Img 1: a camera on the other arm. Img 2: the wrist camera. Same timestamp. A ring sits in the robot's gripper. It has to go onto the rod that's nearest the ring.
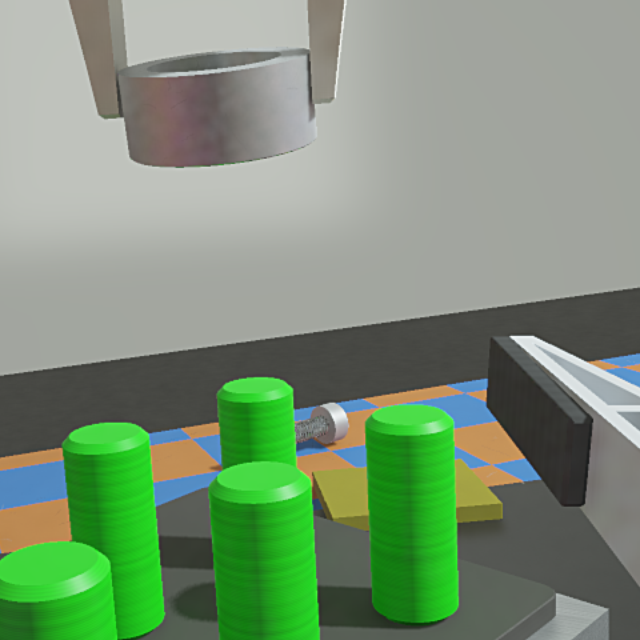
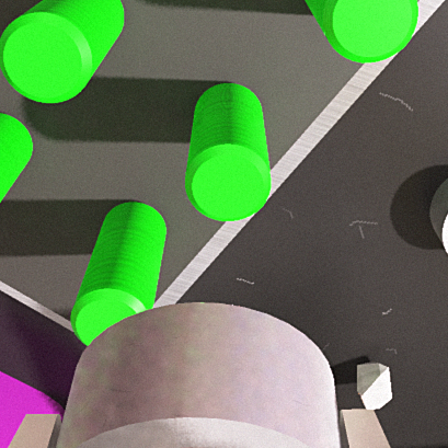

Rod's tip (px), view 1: [258, 475]
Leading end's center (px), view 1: [222, 145]
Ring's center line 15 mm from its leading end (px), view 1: [214, 70]
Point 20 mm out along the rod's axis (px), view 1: [253, 385]
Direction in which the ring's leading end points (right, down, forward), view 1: [0.11, 0.93, 0.35]
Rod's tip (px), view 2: [228, 187]
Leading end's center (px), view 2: [204, 390]
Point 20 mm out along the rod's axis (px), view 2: [227, 228]
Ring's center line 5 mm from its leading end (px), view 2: [202, 422]
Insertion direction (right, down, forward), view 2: [-0.01, -0.37, 0.93]
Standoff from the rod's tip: 70.0 mm
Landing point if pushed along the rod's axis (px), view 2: [214, 179]
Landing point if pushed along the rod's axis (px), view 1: [244, 472]
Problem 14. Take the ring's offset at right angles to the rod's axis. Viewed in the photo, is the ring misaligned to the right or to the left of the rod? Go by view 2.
Left
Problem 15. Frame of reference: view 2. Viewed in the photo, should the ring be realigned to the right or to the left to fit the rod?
Right
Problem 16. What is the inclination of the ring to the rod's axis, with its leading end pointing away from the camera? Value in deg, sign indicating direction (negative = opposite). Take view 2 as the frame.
-10.3
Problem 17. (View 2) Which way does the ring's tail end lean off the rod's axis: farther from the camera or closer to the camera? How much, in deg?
Farther, 10.3°
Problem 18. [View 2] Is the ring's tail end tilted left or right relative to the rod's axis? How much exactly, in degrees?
Left, 0.6°
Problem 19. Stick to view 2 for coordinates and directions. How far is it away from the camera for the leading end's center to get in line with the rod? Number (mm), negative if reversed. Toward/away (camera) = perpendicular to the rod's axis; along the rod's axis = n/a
+2.3
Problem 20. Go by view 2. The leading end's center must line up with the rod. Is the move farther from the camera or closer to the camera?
Farther
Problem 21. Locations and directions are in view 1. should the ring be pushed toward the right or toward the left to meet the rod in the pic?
toward the right
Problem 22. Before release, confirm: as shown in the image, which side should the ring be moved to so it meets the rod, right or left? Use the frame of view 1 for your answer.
Right
